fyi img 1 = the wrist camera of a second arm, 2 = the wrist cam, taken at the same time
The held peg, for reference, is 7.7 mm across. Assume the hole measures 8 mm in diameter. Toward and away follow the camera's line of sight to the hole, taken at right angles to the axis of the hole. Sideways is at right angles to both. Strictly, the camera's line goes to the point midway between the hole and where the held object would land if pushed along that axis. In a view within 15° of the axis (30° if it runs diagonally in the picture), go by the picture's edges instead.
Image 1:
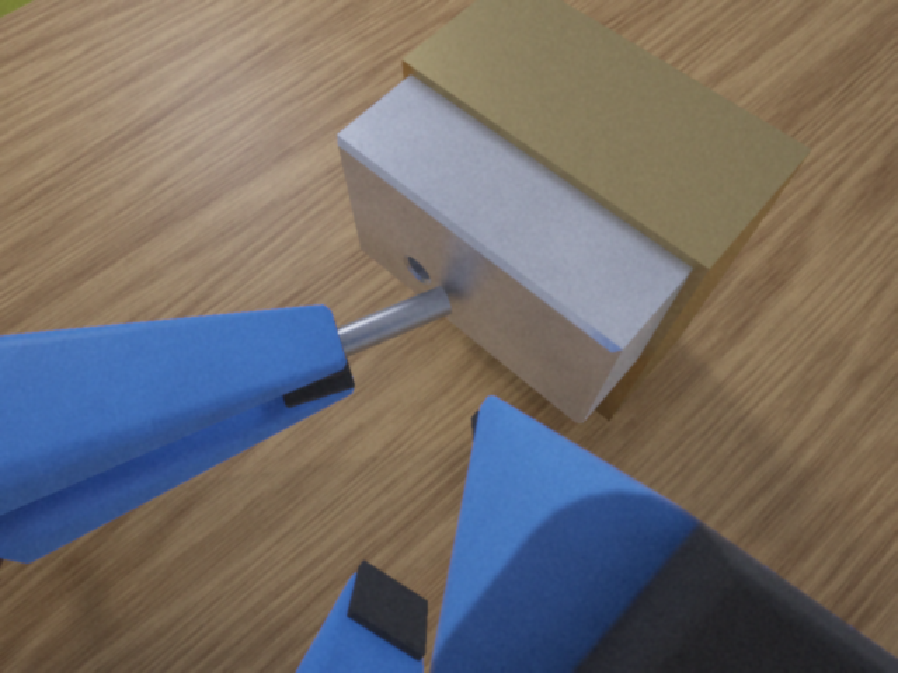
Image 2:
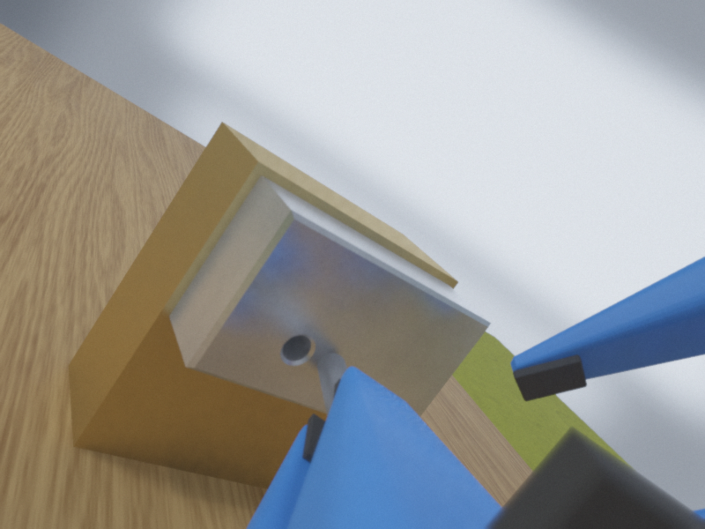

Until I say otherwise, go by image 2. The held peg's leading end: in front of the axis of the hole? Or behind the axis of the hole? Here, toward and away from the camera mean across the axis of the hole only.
Behind
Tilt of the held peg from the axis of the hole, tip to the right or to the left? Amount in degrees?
Right, 8 degrees
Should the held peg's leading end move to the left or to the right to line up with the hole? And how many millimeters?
Left, 5.2 mm
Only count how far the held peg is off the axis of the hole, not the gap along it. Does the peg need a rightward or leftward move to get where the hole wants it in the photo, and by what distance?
Leftward, 5.2 mm
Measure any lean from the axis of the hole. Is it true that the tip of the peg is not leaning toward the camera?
Yes
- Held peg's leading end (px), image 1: (444, 300)
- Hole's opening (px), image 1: (416, 270)
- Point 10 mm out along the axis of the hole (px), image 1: (389, 295)
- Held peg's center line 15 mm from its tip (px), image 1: (390, 322)
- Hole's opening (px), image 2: (298, 350)
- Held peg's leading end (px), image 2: (331, 366)
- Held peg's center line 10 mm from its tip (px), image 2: (335, 381)
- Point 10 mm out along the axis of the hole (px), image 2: (311, 372)
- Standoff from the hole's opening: 1.6 mm
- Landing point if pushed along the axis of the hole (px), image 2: (329, 363)
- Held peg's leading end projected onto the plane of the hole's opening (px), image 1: (449, 296)
